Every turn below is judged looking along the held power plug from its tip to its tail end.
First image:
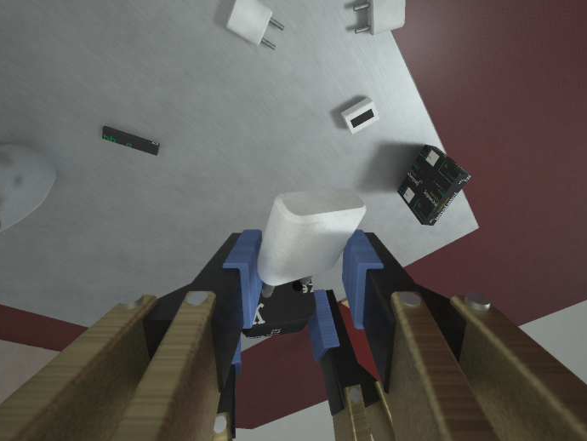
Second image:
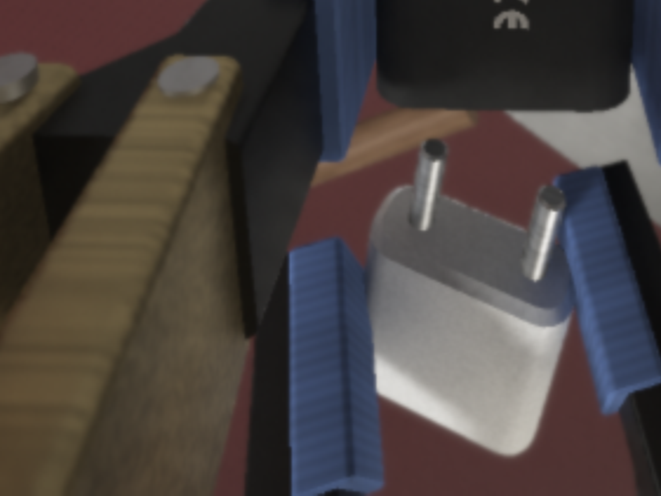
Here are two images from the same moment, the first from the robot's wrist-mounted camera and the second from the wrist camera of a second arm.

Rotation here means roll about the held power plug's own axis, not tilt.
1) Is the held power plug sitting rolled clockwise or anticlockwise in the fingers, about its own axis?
Clockwise
